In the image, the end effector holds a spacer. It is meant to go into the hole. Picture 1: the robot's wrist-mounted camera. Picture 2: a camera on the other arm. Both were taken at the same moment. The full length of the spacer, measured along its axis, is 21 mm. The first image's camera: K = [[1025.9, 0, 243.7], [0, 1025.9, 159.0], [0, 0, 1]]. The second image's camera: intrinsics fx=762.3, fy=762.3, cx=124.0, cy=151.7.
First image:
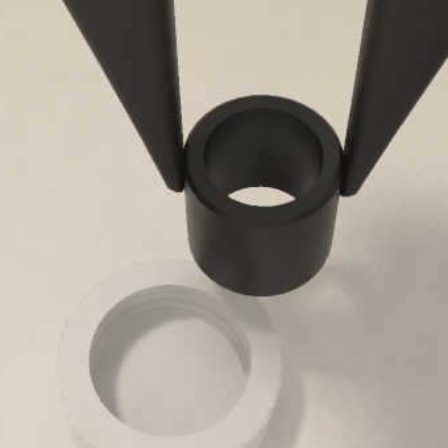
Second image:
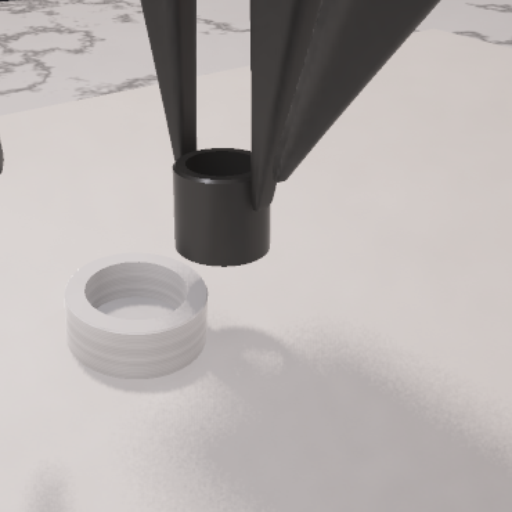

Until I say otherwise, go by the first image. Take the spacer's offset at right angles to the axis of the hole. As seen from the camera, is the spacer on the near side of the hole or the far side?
far

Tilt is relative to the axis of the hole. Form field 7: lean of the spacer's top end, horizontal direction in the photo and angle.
Left, 4.8°

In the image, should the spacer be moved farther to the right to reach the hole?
No

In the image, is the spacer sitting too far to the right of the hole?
Yes
